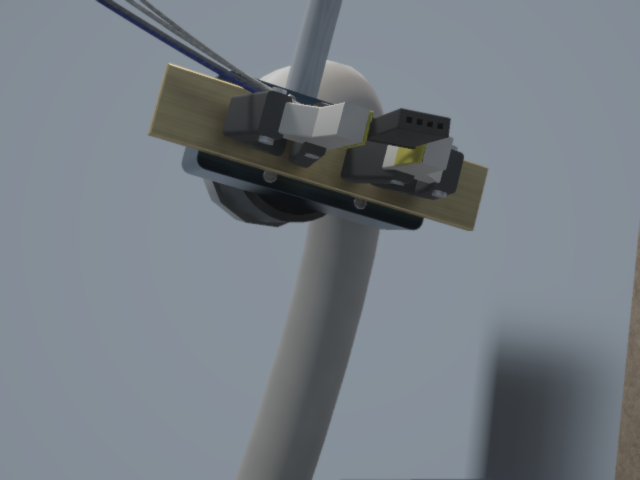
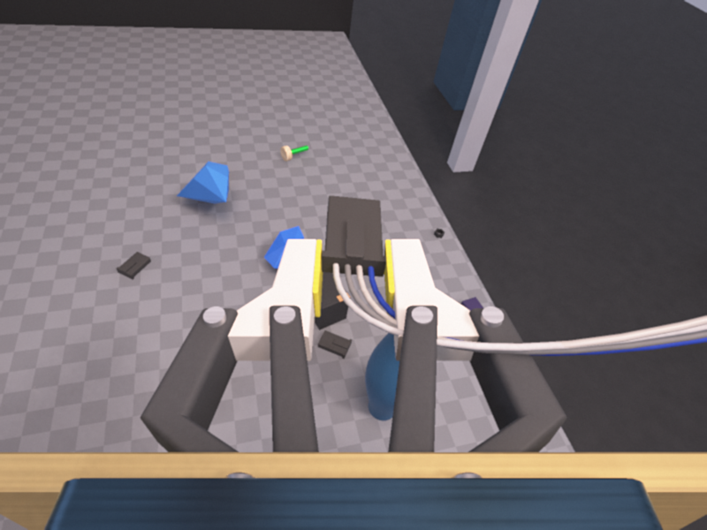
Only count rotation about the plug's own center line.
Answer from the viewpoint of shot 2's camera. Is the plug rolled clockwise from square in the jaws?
Yes
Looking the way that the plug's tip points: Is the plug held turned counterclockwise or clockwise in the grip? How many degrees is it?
7° clockwise
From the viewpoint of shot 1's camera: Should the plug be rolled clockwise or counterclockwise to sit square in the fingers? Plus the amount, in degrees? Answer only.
7° clockwise
